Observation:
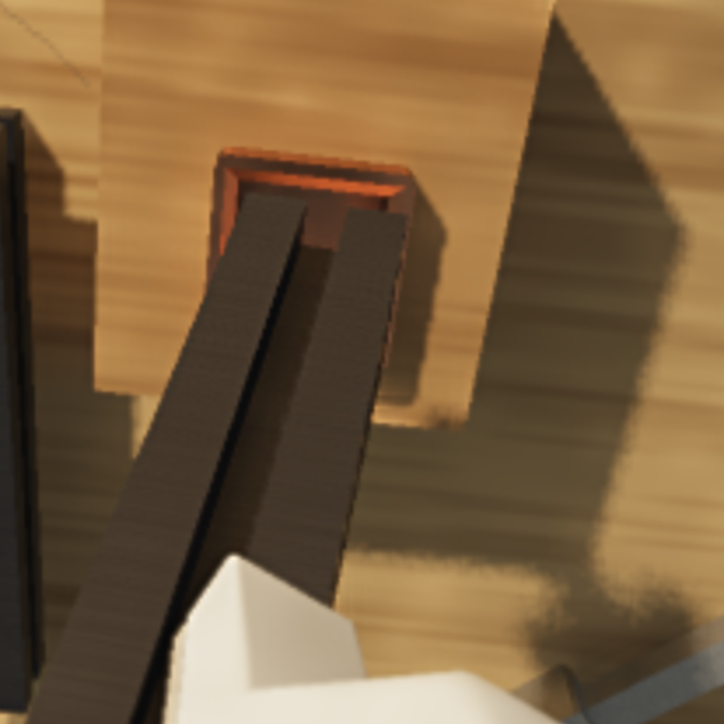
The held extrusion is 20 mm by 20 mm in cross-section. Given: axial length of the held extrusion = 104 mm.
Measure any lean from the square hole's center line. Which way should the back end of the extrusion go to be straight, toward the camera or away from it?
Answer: Toward the camera, by 10.6°.
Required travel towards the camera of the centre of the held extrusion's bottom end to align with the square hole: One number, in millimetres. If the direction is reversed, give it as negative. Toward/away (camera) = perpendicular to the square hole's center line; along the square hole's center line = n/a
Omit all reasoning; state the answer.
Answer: -4.3
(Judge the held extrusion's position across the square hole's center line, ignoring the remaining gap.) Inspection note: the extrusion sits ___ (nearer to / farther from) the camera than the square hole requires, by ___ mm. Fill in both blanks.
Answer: Nearer to, 4.3 mm
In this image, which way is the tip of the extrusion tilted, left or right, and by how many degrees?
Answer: Right, 6.2 degrees
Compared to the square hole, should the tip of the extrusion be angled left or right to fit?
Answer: Left.
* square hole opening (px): [304, 269]
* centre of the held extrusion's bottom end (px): [318, 280]
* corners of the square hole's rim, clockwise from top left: [237, 181], [389, 199], [366, 350], [224, 334]
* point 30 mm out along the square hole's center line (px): [297, 339]
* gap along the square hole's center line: 20.1 mm
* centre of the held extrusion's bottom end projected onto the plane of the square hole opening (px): [321, 238]
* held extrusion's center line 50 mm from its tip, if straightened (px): [309, 434]
